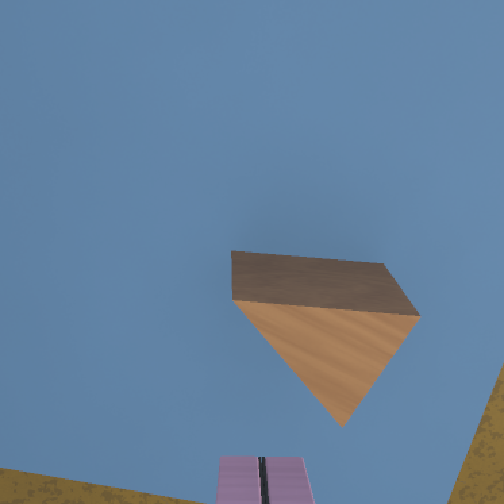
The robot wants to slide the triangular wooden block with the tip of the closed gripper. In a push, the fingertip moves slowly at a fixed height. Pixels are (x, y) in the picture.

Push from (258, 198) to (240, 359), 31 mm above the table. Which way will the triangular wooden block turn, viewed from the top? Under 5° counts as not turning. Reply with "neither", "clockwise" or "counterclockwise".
counterclockwise

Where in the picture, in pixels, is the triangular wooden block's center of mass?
(321, 318)

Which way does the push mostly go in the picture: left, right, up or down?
down
